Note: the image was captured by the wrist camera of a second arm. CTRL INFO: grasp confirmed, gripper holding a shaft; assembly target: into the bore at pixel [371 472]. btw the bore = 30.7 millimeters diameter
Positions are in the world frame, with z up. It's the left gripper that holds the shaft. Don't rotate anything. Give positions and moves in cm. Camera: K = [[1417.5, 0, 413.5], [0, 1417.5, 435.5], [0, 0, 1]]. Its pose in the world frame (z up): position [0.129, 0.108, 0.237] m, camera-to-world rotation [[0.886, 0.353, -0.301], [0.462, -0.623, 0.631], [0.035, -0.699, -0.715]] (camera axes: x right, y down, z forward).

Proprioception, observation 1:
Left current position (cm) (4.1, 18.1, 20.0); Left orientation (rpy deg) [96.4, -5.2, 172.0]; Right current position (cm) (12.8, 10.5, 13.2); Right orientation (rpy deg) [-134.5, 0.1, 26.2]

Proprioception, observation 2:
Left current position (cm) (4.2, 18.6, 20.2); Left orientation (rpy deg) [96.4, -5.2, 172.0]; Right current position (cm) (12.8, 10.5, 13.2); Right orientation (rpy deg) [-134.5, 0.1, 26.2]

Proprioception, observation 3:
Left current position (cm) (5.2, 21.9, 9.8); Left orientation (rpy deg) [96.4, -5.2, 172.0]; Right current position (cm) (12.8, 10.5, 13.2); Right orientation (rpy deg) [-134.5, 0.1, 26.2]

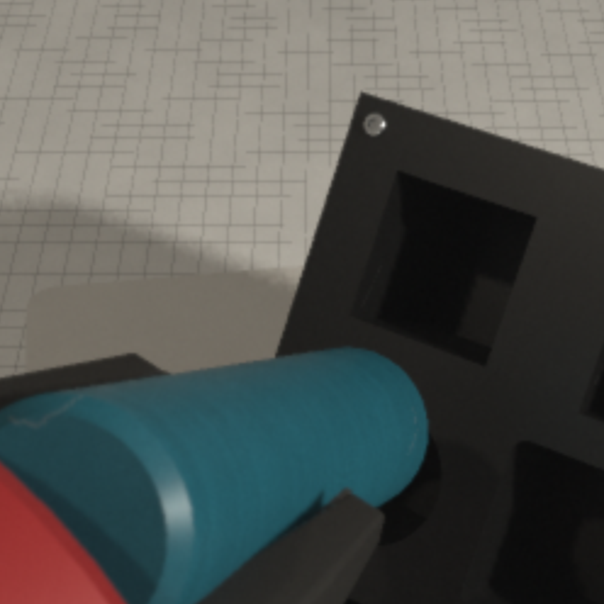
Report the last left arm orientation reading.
[96.4, -5.2, 172.0]

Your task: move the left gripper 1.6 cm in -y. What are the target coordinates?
(5.2, 20.3, 9.8)
